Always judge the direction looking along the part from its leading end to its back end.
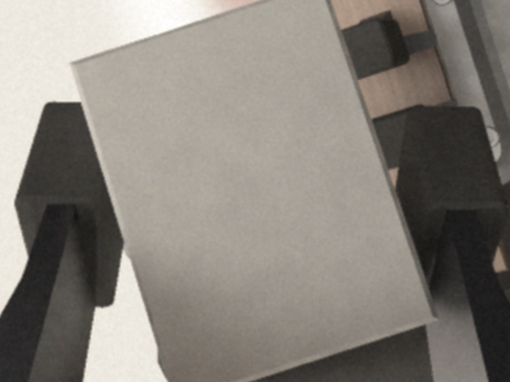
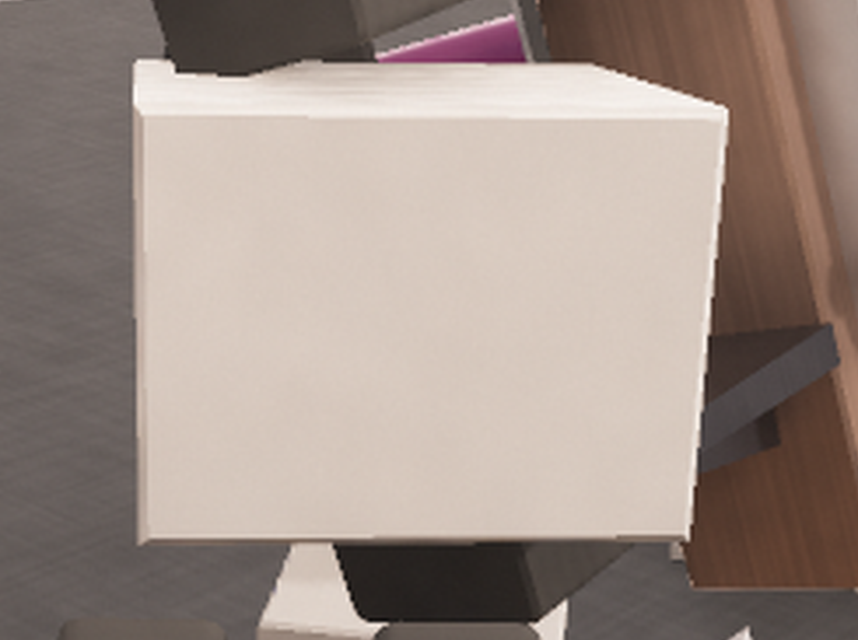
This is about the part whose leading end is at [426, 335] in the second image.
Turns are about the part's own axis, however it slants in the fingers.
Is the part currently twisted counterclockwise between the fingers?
No

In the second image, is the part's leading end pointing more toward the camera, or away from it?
Toward
